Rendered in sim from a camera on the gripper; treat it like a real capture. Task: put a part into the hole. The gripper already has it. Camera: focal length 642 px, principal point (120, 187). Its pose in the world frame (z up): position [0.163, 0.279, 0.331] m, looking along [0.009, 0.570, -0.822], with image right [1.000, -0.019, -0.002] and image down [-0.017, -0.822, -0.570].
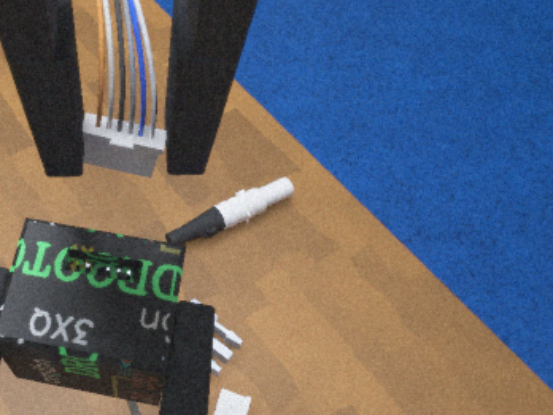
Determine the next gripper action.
Swing the part's rear end 7.4° left, pivoting on its leading end. Shift the part 5.1 mm left and 25.9 mm to the near side. Then guide it straight in.
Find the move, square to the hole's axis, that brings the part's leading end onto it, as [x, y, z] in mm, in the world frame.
[-4.0, -25.9, -2.9]
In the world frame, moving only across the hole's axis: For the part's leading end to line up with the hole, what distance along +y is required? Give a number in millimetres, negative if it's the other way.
-25.9
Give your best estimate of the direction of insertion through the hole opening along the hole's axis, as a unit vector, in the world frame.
[0.01, 0.11, -0.99]
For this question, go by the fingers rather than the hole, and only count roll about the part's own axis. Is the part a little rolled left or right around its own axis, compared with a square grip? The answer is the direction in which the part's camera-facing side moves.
Left
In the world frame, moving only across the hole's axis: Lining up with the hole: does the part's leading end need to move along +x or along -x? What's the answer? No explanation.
-x
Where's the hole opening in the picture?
(102, 265)
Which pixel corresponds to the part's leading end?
(117, 162)
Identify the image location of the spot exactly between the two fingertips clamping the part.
(124, 144)
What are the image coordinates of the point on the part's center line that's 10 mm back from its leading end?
(122, 141)
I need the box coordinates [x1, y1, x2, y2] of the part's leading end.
[80, 146, 154, 178]
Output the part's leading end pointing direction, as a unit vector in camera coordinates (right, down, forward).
[-0.12, 0.47, 0.87]
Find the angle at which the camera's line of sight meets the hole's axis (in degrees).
21.7°
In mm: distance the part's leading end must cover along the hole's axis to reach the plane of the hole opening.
3.5 mm
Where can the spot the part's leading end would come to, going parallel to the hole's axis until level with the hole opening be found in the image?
(117, 169)
